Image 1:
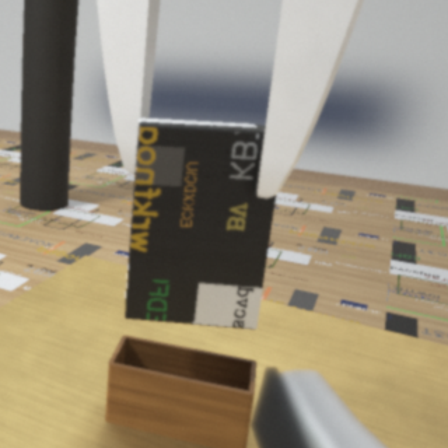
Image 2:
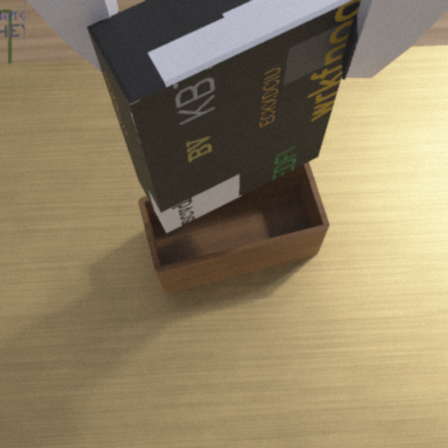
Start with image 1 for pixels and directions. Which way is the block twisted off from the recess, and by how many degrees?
Counterclockwise, 13°
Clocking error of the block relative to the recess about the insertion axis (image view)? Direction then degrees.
CCW 13 deg
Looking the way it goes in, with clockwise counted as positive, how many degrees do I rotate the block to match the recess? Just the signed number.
+13
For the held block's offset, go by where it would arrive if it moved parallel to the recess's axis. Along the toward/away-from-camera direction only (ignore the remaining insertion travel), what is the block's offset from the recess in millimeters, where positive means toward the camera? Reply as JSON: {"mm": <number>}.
{"mm": 5.4}
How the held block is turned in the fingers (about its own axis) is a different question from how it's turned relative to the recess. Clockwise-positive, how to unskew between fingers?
+29°
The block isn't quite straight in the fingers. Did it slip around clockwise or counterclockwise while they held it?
It slipped around counterclockwise, 29 degrees.
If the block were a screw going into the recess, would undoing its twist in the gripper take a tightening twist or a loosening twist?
It would take a tightening twist of 29 degrees.
